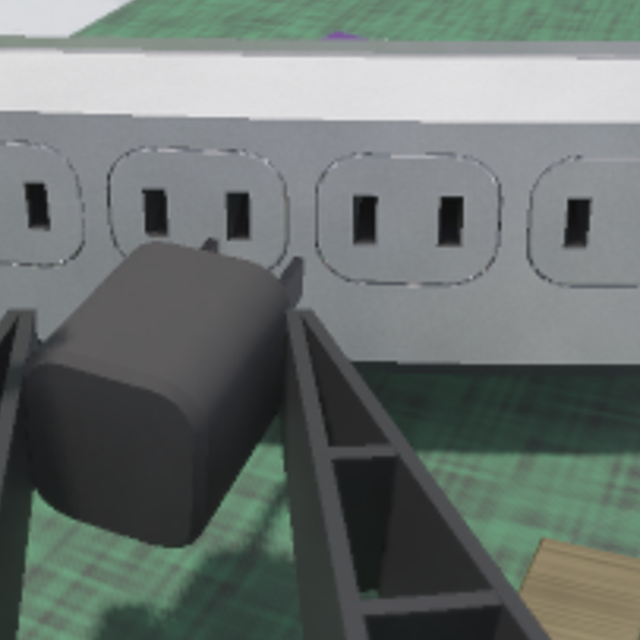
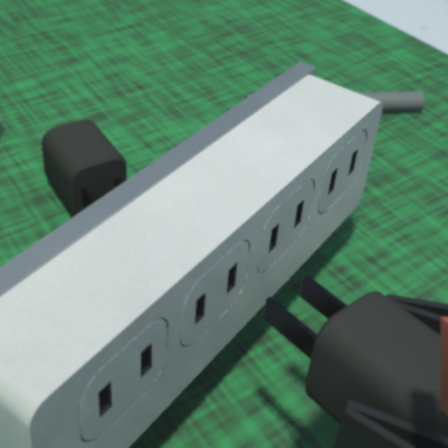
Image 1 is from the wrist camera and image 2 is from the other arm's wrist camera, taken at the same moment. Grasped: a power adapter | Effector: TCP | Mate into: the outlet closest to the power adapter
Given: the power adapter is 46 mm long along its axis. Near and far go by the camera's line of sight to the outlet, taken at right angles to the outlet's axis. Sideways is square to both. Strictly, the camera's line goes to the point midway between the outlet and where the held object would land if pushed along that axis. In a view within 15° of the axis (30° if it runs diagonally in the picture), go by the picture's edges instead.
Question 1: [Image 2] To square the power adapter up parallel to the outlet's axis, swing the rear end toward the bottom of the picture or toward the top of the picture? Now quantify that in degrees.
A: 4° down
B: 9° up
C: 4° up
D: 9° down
B
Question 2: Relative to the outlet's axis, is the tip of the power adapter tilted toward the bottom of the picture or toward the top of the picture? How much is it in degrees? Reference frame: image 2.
9° up
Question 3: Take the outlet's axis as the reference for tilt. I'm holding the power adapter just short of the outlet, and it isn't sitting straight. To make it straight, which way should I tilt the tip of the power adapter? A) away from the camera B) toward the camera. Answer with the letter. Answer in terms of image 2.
B
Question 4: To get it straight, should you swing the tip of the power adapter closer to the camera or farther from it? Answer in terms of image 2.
closer
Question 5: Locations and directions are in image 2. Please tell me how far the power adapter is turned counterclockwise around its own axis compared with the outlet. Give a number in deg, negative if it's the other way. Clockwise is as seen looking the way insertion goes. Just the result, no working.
-4
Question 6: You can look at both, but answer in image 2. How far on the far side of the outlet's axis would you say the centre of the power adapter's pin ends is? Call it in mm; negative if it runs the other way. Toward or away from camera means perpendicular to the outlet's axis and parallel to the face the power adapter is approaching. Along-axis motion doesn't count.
7.5
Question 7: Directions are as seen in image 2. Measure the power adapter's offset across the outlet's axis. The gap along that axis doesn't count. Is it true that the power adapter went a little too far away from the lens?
Yes
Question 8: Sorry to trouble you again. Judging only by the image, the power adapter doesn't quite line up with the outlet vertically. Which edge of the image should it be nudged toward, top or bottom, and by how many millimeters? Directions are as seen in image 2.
Bottom, 7.8 mm
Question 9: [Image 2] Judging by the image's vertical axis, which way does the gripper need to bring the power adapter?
Down
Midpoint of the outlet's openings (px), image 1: (196, 214)
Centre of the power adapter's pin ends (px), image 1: (256, 265)
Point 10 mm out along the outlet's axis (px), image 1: (184, 248)
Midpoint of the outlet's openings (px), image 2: (216, 293)
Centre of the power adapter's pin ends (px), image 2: (284, 295)
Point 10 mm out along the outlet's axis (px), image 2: (250, 314)
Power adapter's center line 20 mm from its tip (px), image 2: (348, 347)
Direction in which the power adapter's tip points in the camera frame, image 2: [-0.63, -0.45, 0.63]
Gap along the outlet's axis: 12.5 mm
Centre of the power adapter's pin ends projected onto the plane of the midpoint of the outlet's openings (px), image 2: (241, 270)
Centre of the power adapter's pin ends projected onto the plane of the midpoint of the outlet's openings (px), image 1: (267, 222)
